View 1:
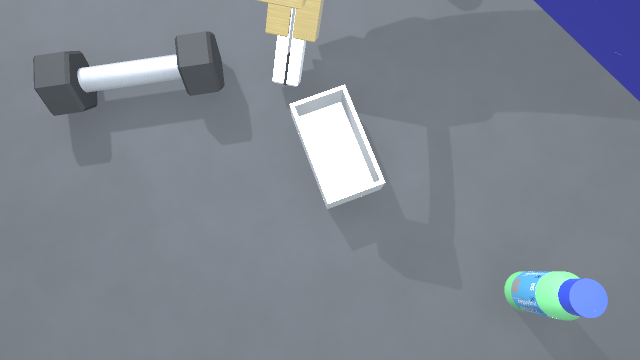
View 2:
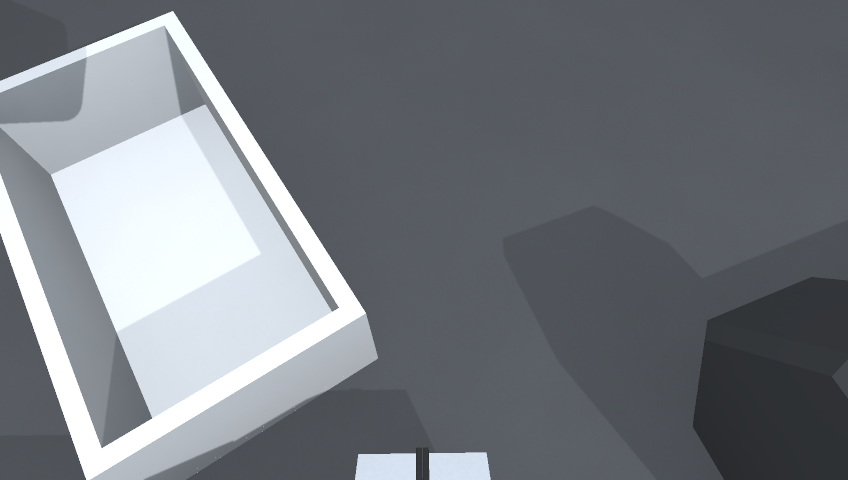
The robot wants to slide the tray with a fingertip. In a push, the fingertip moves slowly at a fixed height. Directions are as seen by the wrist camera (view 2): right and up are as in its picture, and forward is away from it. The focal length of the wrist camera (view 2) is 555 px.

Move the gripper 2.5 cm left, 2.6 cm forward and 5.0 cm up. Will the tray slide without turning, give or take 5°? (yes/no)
no

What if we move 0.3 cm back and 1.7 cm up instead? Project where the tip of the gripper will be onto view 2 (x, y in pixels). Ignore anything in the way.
(422, 401)

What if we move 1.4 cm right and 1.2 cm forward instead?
(481, 456)

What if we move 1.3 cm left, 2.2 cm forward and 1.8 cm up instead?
(369, 370)

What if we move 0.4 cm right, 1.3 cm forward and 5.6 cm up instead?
(438, 218)

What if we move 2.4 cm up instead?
(422, 363)
